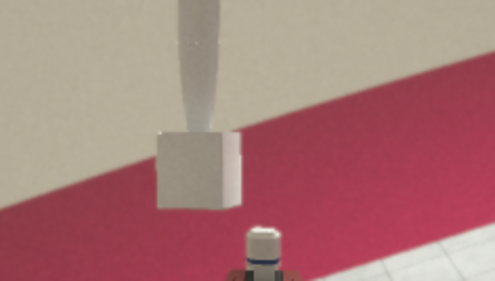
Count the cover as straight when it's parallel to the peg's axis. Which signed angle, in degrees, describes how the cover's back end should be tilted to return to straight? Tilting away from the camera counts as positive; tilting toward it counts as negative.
-16°
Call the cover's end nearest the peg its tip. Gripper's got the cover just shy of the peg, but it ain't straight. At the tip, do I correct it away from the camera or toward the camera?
Away
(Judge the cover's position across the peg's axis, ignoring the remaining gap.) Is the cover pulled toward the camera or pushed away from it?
pushed
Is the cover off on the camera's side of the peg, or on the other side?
the other side
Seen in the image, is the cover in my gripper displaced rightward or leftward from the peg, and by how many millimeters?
Leftward, 11.6 mm
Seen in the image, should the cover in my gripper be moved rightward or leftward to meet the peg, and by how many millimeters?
Rightward, 11.6 mm
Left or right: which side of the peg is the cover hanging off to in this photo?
left
